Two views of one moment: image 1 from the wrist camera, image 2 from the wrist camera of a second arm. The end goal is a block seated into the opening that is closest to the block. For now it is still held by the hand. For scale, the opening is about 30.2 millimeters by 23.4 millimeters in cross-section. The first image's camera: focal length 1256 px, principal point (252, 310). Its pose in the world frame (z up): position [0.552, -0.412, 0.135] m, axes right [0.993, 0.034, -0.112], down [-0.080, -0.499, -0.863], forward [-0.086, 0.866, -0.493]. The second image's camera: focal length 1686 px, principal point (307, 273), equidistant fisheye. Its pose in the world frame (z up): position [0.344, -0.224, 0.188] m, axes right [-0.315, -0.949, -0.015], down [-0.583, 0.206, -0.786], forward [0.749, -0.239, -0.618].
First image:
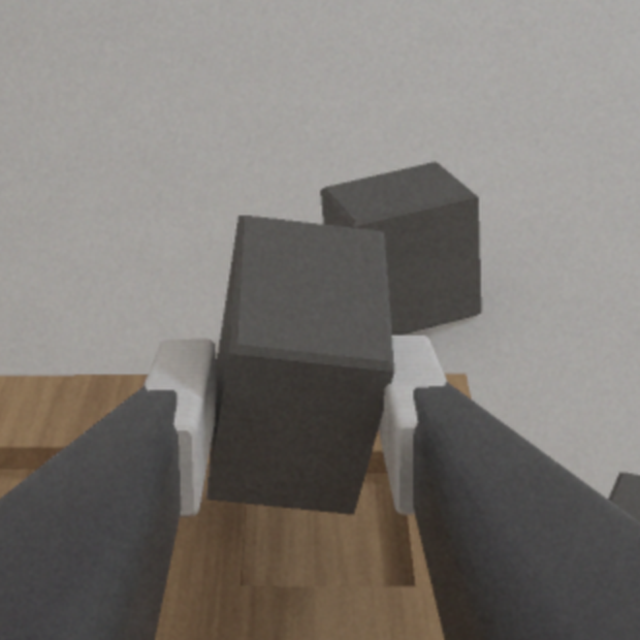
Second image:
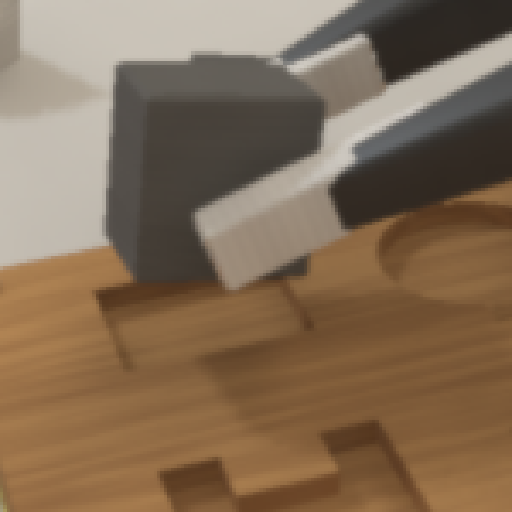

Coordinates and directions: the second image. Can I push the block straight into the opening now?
Not yet. Swing the block's rear end 9° to the left and 11° toward the viewer, pivoting on its leading end. Shift the block 6.2 mm away from the viewer. Then push it straight in.

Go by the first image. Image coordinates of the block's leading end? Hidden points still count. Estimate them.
(280, 436)

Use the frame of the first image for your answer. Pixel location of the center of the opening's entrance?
(325, 513)

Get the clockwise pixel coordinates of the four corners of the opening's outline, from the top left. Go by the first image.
(248, 451), (400, 450), (415, 586), (239, 586)

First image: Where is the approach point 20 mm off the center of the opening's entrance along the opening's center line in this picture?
(326, 397)

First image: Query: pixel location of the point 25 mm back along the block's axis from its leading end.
(308, 303)

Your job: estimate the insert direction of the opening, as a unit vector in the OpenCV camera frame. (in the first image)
[0.03, 0.87, 0.50]

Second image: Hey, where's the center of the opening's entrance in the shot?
(201, 309)

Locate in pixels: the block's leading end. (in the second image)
(203, 258)

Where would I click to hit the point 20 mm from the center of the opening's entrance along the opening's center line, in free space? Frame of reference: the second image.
(191, 200)

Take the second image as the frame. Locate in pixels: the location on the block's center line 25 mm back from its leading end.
(217, 98)

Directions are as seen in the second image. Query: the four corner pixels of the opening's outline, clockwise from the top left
(92, 290), (270, 252), (315, 328), (125, 371)

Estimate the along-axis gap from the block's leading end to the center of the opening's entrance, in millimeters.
13.3 mm

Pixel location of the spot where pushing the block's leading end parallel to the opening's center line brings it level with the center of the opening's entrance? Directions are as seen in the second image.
(210, 331)

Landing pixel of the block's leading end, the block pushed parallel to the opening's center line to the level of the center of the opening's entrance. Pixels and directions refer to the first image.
(282, 512)
